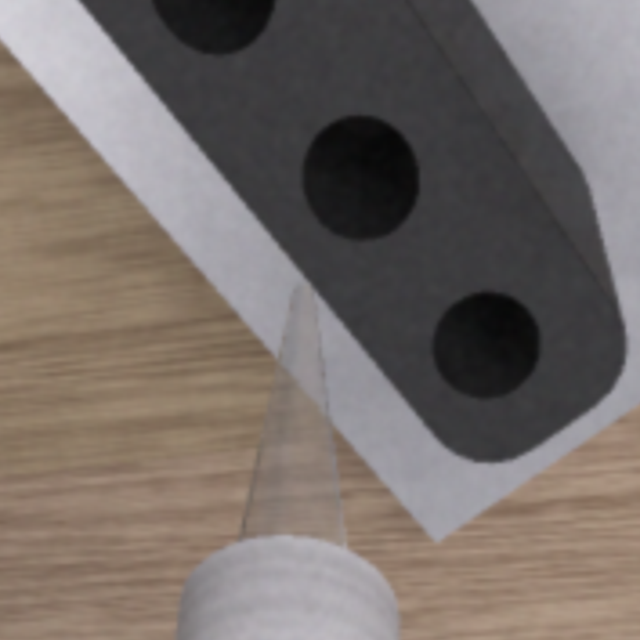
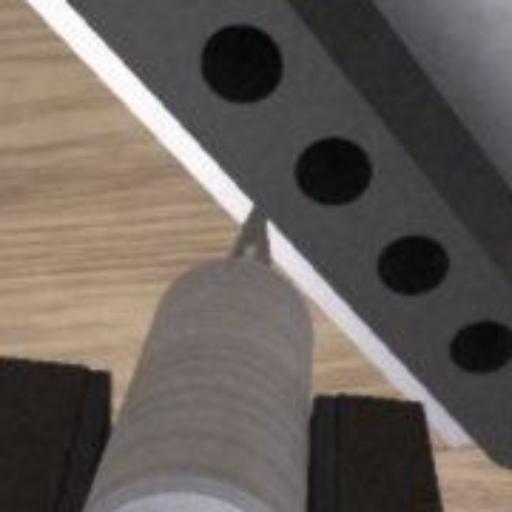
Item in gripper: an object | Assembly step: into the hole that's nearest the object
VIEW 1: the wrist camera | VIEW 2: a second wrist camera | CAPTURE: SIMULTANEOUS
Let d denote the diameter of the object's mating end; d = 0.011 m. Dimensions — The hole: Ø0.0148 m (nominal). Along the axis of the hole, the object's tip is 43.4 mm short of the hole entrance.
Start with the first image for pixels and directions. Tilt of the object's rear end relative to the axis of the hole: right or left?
right
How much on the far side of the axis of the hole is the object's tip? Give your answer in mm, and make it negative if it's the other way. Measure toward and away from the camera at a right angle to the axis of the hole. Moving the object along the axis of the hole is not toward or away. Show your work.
The first image: tip at [303, 293], hole at [360, 179]
The second image: tip at [258, 211], hole at [241, 65]
Let g be the gap along the axis, d the offset away from the first image's camera, and s the offset to the right in the first image
s ≈ -4.8 mm
In the first image it looks 10.9 mm out along the axis: 0.3 g + 0.95 d + 0.04 s = 10.9
In the second image it looks 20.2 mm out along the axis: 0.42 g - 0.91 d - 0.01 s = 20.2
Solving: g = 43.5 mm, d = -2.1 mm
Answer: -2.1
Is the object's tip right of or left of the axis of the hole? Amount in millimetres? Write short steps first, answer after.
Tip at [303, 293], hole at [360, 179]
Gap along the axis ≈ 43.4 mm
Pushed straight in, it lands at [324, 155]
Its miss has a component of 39.1 px left
Scale that way ≈ 8.11 px/mm
Offset = 39.1 / 8.11 = 4.8 mm
Answer: 4.8 mm left
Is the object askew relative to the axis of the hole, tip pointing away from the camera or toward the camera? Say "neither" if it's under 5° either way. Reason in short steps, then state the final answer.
Tip at [303, 293]
30 mm back along its center line: [294, 499]
If it were straight, that would be at [282, 431]
The difference has a component of 70.5 px away from the camera
At about 10.45 px/mm, that's 70.5 / 10.45 = 6.7 mm
Its rear end leans asin(6.7 / 30) = 13° that way, so its tip points toward the camera
Answer: toward
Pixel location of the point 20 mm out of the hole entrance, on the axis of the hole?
[355, 238]
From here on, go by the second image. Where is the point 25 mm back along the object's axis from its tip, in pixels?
[246, 272]
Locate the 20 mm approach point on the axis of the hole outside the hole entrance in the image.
[236, 119]
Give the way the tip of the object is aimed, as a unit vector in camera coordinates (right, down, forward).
[0.02, -0.51, 0.86]
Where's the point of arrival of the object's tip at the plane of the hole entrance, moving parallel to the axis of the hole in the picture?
[267, 80]
